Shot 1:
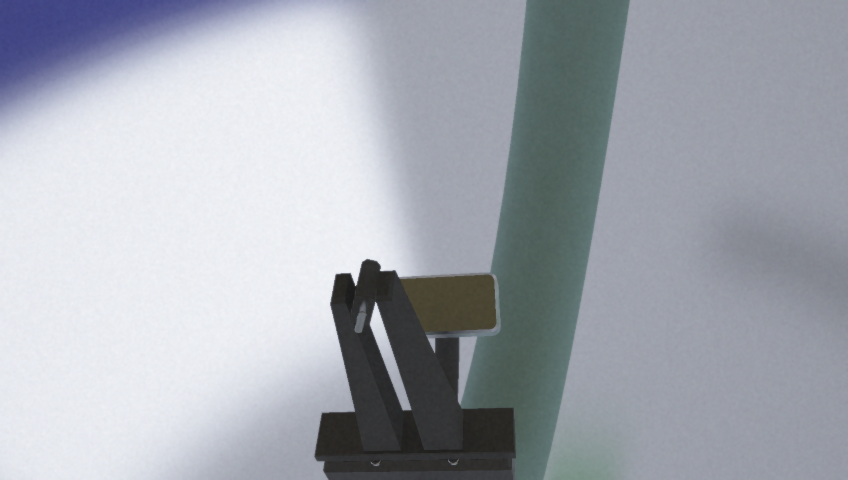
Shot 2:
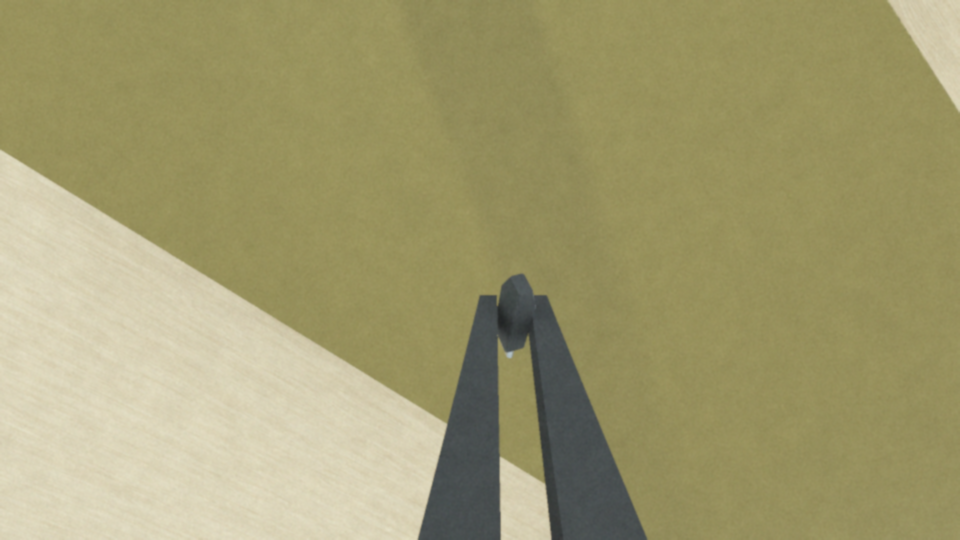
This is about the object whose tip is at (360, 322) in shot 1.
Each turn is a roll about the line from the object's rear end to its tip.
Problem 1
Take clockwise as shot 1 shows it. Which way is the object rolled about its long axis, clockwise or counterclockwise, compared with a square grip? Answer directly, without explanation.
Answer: Clockwise
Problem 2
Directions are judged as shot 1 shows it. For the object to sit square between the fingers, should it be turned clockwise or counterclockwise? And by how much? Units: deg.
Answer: 21° counterclockwise
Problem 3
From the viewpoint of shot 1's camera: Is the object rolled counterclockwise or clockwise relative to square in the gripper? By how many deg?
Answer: 21° clockwise
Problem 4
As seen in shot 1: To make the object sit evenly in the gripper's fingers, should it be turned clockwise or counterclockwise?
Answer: Counterclockwise
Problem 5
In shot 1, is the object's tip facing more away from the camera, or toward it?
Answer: Toward
